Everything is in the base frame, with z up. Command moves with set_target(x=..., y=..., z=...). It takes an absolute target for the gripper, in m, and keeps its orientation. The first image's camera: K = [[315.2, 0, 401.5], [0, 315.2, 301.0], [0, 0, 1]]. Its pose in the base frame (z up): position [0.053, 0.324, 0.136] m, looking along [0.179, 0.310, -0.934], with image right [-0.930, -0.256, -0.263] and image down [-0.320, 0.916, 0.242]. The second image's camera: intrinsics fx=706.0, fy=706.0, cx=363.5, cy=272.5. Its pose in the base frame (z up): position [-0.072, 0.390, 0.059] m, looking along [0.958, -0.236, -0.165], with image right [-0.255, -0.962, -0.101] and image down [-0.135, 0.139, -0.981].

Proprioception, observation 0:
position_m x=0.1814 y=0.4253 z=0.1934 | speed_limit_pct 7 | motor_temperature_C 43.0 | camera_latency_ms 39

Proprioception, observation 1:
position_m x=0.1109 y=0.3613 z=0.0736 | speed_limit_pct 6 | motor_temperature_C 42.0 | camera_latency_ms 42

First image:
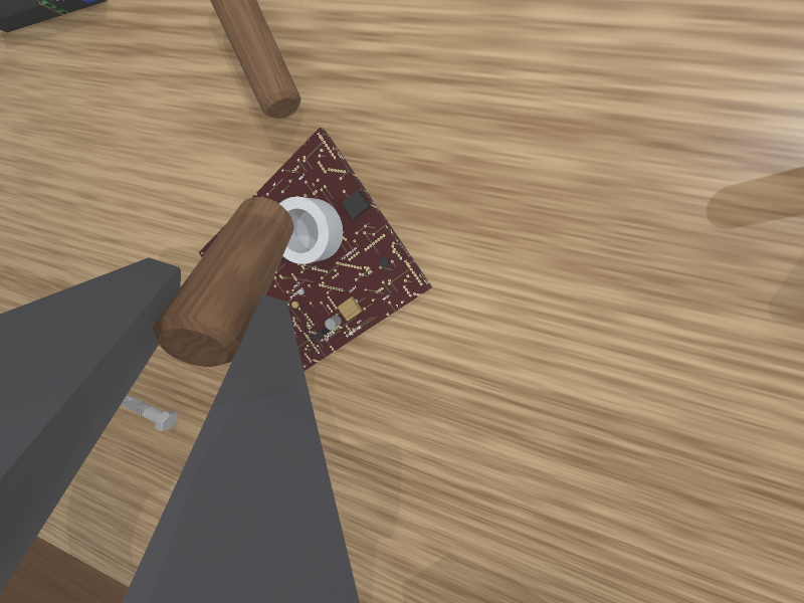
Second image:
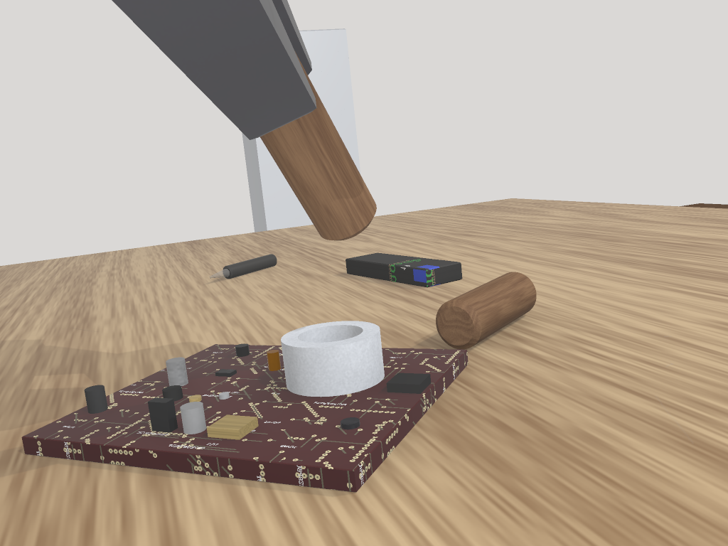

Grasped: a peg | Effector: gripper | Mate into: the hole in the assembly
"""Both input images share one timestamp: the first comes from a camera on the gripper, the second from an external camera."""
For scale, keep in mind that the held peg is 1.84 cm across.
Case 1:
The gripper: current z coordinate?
0.0736
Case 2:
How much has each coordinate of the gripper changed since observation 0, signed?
x=-0.0705 y=-0.0640 z=-0.1198
